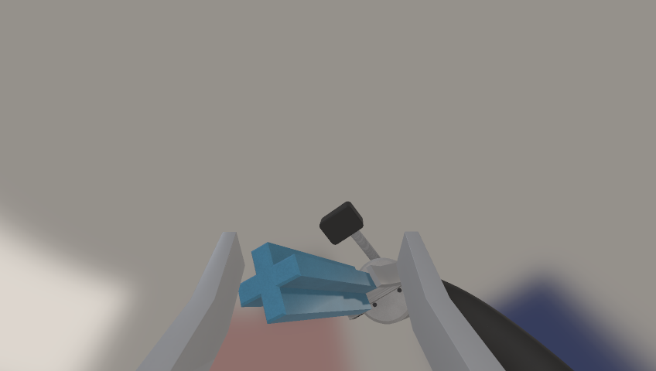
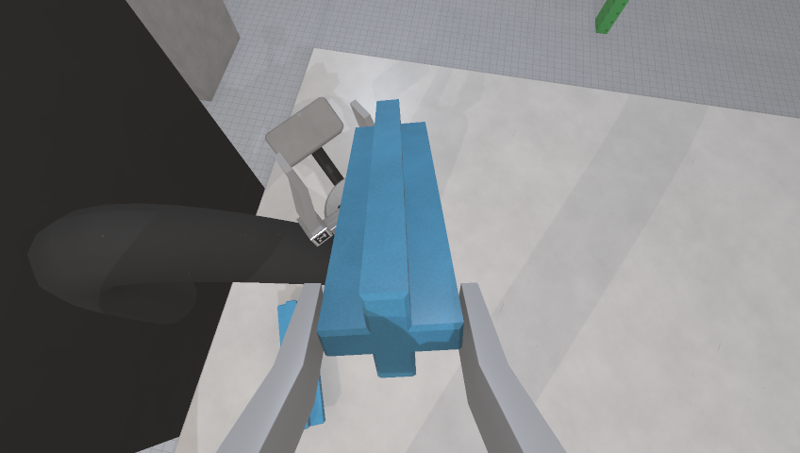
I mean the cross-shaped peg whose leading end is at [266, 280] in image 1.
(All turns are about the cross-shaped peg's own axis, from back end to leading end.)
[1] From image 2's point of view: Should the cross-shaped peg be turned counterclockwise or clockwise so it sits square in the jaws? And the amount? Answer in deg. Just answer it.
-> clockwise, 5.2°
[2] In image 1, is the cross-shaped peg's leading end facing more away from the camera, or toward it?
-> toward
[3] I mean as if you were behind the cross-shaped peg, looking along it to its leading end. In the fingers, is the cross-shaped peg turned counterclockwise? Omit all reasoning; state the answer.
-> yes
